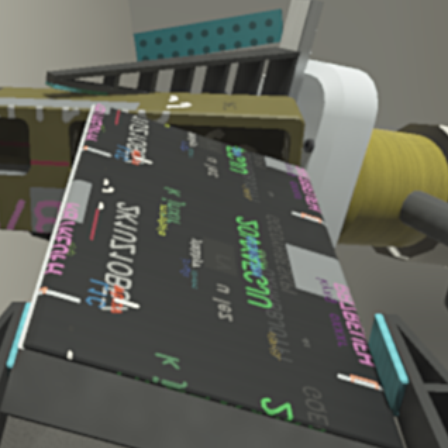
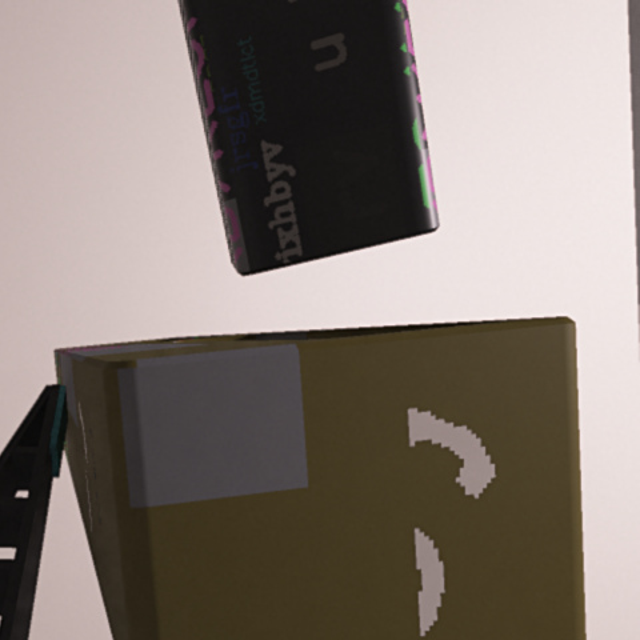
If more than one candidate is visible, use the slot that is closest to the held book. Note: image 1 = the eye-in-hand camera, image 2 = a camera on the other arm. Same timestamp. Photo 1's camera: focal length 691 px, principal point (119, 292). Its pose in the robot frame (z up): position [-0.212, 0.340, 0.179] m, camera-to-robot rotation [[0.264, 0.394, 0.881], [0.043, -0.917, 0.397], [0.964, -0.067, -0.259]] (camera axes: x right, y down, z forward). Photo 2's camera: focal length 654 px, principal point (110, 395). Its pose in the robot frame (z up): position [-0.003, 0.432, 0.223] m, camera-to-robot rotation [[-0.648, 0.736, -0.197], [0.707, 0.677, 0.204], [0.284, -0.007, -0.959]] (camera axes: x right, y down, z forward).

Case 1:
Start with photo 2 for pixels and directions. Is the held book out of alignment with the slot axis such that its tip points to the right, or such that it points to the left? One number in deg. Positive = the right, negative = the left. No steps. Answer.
6

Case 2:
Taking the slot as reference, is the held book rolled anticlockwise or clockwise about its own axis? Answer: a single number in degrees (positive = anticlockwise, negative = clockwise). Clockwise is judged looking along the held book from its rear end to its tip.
-17

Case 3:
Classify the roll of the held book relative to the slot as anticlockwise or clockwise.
clockwise

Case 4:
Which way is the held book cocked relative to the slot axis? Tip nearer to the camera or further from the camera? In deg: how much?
further, 7°

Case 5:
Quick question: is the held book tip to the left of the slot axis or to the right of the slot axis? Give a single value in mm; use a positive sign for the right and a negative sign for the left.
2.7

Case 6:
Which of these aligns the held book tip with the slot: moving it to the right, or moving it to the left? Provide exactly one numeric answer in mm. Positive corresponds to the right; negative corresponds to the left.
-2.7

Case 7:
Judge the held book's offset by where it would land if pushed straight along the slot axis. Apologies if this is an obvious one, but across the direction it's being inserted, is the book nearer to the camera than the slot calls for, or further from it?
nearer

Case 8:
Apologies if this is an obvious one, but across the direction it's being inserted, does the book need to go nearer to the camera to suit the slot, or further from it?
further

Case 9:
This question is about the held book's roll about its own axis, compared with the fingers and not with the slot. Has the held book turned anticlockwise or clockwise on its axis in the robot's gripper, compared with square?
clockwise
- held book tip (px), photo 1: (194, 161)
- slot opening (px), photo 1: (176, 154)
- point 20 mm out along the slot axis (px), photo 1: (171, 172)
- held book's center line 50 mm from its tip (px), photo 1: (197, 252)
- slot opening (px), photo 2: (281, 334)
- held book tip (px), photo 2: (297, 253)
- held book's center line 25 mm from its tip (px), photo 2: (258, 45)
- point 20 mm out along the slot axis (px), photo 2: (270, 184)
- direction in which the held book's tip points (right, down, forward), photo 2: [0.23, 0.96, 0.17]
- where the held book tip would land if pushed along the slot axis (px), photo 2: (302, 333)
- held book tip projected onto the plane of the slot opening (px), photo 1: (195, 153)
